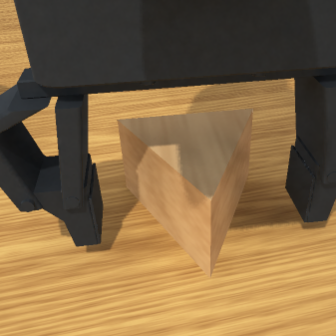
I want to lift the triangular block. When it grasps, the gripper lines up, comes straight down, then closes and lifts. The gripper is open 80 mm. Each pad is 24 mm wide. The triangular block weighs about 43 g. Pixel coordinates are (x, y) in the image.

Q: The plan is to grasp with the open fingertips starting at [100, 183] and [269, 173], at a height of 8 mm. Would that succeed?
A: Yes
